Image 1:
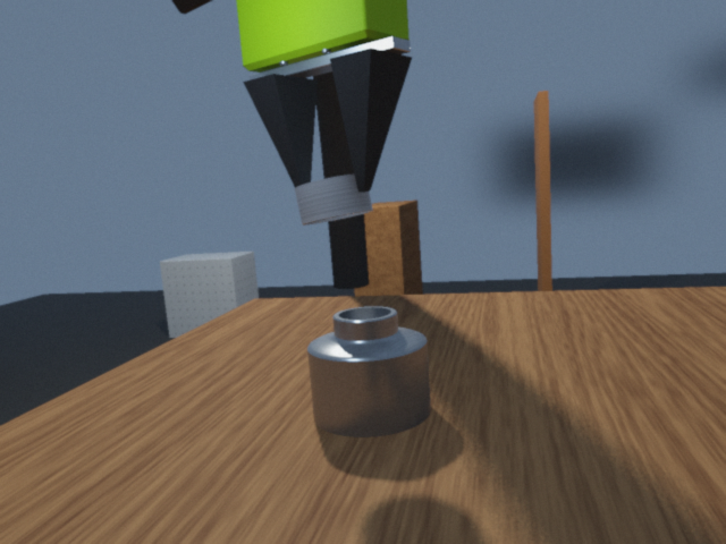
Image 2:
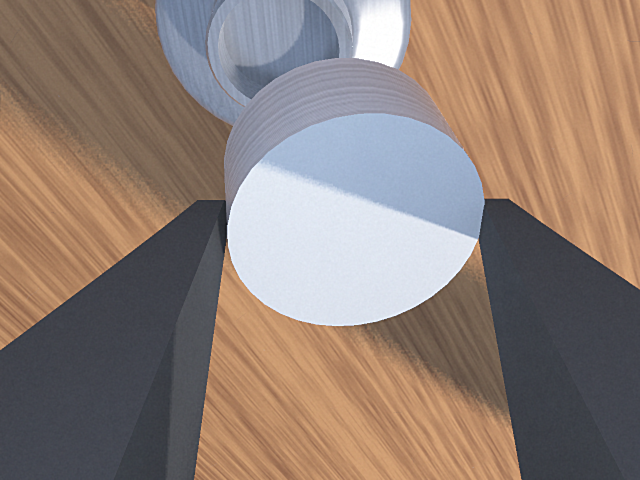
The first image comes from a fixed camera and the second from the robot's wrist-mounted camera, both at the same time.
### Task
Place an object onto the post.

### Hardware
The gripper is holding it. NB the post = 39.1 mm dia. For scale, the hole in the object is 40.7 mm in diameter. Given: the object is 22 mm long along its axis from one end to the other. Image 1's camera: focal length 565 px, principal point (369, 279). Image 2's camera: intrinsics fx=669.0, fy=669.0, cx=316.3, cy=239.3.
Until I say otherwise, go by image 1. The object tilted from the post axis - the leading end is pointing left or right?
right

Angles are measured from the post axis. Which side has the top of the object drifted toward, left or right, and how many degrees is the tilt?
Left, 7°

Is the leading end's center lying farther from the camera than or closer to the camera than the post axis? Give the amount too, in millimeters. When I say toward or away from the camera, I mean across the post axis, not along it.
farther, 10 mm

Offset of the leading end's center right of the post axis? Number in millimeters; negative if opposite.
-12

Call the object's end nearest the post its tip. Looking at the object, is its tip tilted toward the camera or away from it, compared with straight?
toward

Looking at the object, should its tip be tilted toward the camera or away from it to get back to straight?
away

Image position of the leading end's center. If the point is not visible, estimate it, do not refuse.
(337, 218)

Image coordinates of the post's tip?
(364, 313)

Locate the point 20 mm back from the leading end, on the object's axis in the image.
(330, 185)

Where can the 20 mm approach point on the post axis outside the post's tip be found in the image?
(362, 280)

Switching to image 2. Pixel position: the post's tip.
(278, 51)

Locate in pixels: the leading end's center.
(337, 165)

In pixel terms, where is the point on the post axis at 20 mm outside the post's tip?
(273, 84)

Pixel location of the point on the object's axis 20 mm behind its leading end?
(355, 224)

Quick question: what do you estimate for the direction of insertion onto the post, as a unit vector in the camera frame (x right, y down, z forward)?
[0.02, -0.62, 0.79]

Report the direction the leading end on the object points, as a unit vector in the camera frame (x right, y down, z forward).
[-0.14, -0.60, 0.79]

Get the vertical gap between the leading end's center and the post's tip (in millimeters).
58 mm

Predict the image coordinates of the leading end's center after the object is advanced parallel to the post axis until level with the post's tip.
(336, 48)

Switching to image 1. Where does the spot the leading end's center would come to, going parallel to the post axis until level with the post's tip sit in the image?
(345, 311)
